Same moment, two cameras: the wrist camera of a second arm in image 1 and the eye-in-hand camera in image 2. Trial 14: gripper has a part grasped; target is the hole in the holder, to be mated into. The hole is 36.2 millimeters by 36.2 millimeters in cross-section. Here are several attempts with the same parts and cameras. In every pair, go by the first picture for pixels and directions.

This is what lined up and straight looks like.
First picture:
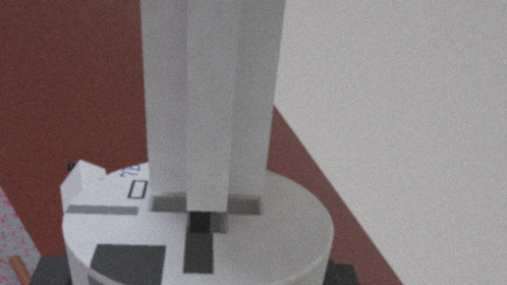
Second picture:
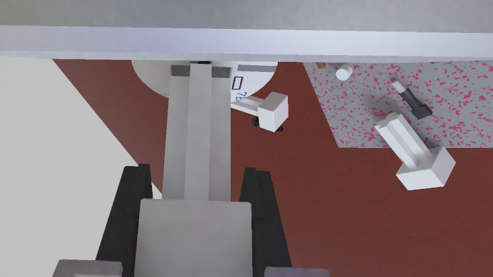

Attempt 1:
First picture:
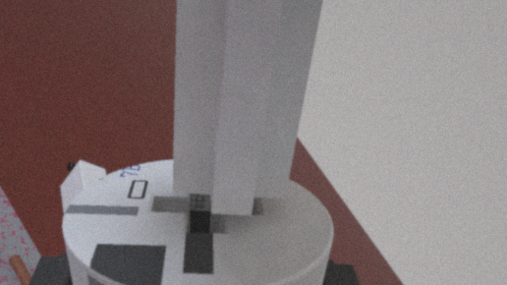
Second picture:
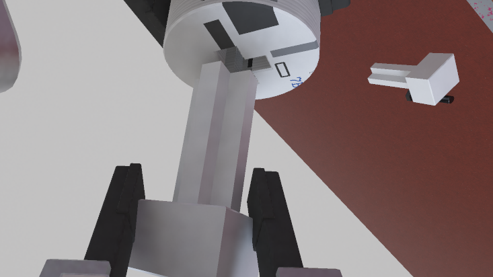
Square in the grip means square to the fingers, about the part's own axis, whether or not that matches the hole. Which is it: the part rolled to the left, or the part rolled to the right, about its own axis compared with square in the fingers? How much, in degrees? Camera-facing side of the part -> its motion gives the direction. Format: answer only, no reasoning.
31° right
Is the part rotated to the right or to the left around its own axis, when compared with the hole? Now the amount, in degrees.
1° right
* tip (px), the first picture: (228, 187)
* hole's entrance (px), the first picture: (206, 203)
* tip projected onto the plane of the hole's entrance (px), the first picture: (227, 204)
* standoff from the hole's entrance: 6.5 mm

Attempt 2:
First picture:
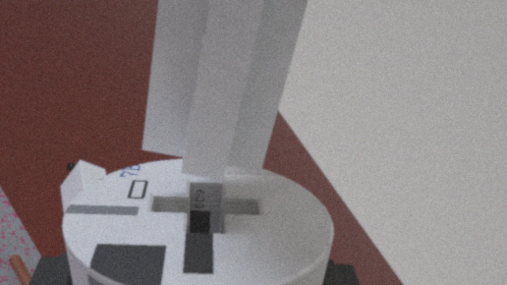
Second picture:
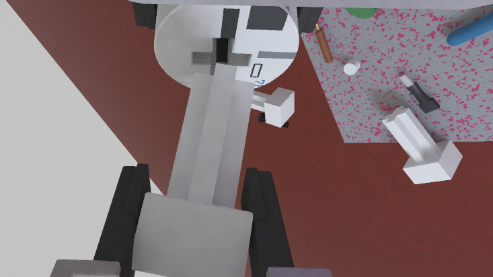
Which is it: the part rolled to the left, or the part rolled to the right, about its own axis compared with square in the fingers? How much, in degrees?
0°
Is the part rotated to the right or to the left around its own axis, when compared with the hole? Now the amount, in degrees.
0°
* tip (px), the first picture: (202, 153)
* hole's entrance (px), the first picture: (206, 203)
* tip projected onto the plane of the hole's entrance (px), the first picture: (201, 206)
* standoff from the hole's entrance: 18.2 mm

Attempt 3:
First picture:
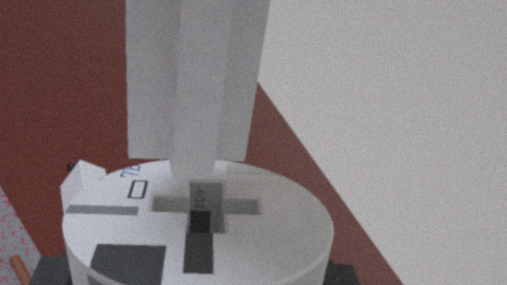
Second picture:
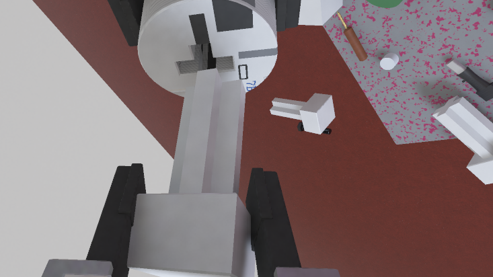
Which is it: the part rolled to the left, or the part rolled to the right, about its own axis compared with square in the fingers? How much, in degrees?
21° right
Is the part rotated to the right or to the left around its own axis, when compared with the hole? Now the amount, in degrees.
9° right
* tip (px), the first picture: (185, 151)
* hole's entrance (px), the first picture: (206, 203)
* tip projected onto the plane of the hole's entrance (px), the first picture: (185, 199)
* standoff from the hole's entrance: 17.1 mm
